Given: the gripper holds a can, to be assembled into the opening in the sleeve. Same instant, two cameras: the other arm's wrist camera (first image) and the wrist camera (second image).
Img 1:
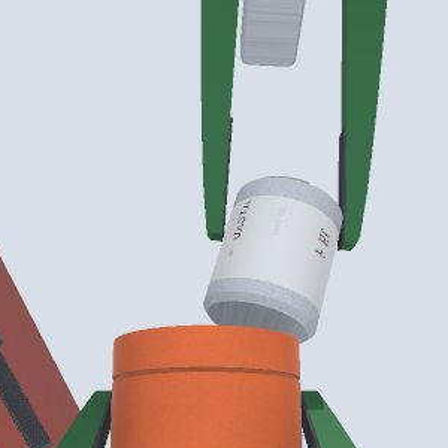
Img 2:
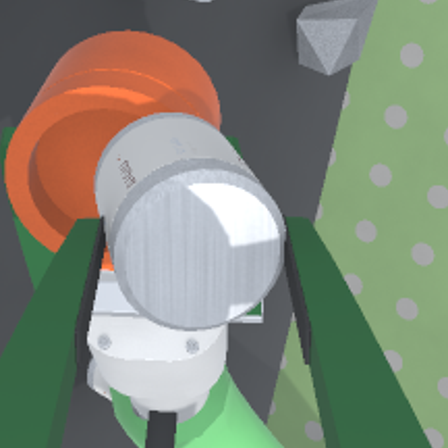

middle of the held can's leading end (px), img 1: (257, 324)
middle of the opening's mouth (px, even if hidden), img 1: (206, 344)
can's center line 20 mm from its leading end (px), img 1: (273, 267)
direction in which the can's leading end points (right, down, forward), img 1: [-0.27, 0.91, -0.32]
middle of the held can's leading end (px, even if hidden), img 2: (165, 179)
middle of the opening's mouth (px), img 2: (108, 183)
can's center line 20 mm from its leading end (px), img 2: (181, 211)
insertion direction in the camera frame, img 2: [0.05, -0.45, 0.89]
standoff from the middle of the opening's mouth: 7 mm
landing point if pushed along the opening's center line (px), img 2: (168, 165)
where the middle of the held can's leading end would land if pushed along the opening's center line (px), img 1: (257, 348)
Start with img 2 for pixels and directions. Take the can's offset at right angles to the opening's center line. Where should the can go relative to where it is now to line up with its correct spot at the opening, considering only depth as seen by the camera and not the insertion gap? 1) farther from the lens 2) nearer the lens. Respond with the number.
1
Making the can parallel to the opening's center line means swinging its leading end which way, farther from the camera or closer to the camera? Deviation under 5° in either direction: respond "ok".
closer
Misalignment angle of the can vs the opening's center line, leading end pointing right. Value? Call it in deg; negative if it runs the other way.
-13.4
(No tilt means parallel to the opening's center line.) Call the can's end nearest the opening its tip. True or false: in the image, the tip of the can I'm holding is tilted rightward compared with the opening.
False
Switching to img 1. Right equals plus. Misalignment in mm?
15 mm
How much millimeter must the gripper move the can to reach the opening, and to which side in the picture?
15 mm to the left
